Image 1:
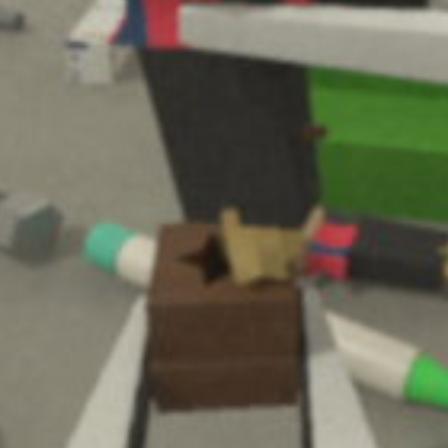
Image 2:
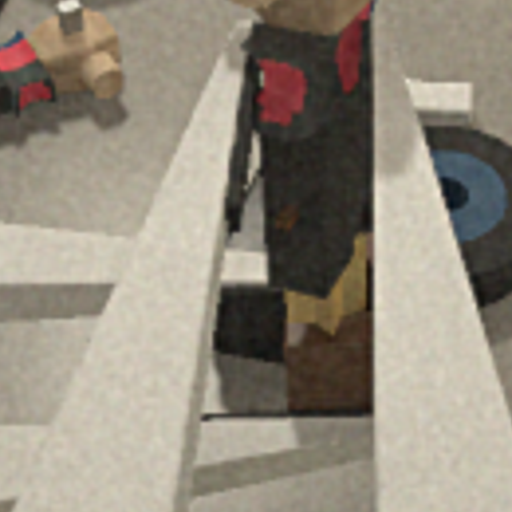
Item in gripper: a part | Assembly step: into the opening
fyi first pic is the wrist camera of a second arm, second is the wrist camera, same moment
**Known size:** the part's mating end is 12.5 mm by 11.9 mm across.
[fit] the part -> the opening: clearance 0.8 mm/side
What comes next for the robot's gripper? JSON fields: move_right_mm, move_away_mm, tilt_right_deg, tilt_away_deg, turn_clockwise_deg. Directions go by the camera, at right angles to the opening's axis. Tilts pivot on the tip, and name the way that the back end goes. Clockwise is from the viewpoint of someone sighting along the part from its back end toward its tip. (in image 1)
{"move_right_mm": -6.4, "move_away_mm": 5.4, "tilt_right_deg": 8, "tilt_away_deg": 0, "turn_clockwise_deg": -22}
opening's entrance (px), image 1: (223, 257)
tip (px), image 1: (264, 261)
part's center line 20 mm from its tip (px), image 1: (242, 152)
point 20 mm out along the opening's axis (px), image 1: (218, 150)
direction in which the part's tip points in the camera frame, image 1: [0.12, 0.89, 0.43]
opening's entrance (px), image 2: (358, 284)
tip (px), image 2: (324, 307)
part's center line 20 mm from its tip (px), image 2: (323, 194)
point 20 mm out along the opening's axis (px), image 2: (357, 187)
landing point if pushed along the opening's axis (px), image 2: (325, 319)
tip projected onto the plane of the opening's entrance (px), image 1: (264, 274)

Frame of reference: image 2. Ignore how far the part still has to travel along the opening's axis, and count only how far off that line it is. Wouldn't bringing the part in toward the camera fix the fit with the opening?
No

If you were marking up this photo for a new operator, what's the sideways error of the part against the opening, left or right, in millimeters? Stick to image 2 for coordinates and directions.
Left, 5.3 mm

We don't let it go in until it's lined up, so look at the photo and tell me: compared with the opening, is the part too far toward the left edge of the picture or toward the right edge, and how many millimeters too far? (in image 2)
Toward the left edge, 5.3 mm
